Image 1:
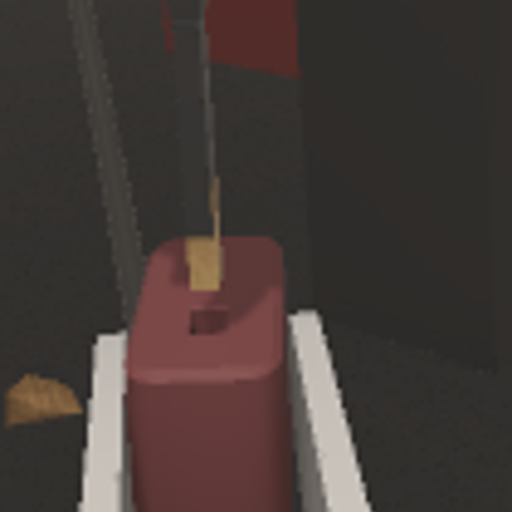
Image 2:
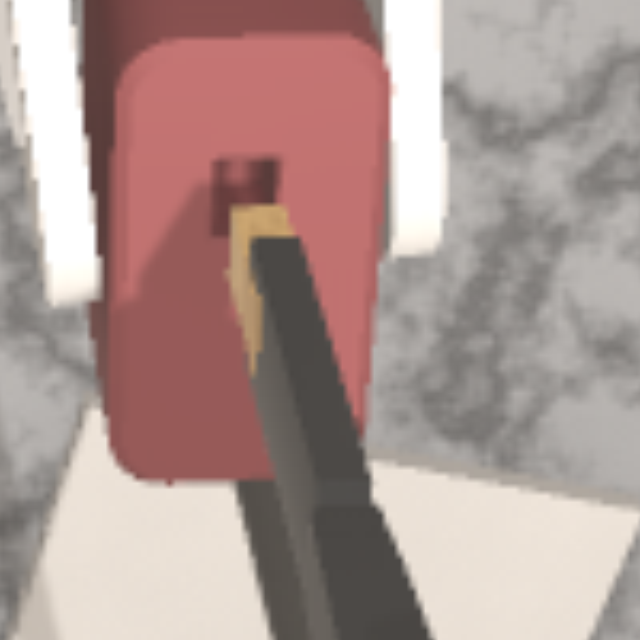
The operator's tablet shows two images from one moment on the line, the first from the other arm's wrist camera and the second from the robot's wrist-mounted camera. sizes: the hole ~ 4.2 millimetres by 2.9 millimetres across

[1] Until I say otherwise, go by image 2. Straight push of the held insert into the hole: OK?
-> Yes. It's lined up and straight, so slide it straight in.
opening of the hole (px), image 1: [209, 319]
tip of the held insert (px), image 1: [206, 280]
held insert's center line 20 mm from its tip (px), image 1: [190, 42]
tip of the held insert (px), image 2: [255, 238]
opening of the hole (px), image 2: [245, 199]
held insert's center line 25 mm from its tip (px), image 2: [351, 588]
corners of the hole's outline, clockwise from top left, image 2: [216, 162], [279, 160], [274, 236], [212, 239]
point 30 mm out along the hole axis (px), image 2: [352, 616]
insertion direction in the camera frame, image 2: [-0.15, -0.60, 0.79]
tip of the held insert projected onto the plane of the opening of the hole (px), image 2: [245, 199]
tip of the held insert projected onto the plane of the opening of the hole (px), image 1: [209, 319]
